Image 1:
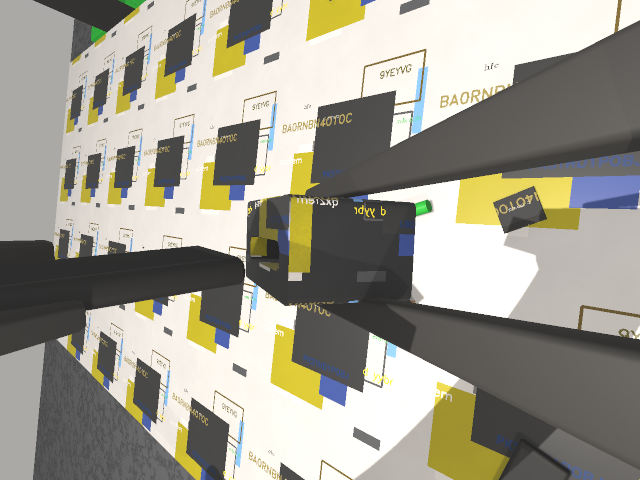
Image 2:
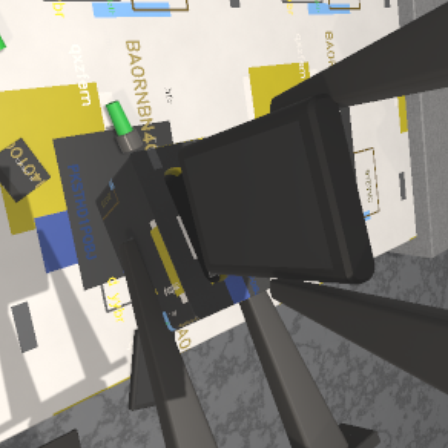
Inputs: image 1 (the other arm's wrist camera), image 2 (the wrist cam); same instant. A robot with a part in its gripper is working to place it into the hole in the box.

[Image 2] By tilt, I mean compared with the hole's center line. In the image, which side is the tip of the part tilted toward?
Left

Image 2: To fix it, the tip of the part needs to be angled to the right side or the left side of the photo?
It needs to be angled to the right side.

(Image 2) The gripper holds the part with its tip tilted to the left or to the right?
The tip is tilted to the left.

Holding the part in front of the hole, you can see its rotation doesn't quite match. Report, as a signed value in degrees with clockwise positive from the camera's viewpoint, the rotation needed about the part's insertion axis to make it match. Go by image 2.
-2 degrees

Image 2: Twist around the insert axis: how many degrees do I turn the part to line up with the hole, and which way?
2°, counterclockwise

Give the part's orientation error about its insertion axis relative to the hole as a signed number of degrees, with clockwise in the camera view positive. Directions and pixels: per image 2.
2°

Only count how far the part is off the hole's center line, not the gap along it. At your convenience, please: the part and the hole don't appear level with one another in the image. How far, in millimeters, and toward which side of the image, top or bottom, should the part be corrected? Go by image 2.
Toward the top, 1 mm

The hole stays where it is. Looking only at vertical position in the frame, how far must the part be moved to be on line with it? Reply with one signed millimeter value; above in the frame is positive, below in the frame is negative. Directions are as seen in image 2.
+1 mm

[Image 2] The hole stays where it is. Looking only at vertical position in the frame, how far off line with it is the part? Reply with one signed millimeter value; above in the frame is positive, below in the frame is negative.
-1 mm

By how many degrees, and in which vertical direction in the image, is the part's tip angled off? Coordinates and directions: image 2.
16° up

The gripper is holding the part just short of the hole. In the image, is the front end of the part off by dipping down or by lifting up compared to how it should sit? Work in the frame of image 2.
up

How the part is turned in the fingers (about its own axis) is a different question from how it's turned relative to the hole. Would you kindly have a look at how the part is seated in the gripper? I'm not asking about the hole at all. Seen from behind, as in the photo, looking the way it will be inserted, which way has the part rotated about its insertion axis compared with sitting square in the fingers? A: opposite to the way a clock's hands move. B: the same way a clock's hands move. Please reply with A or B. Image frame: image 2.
A

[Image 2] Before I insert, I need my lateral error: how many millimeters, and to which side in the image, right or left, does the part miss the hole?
4 mm, left
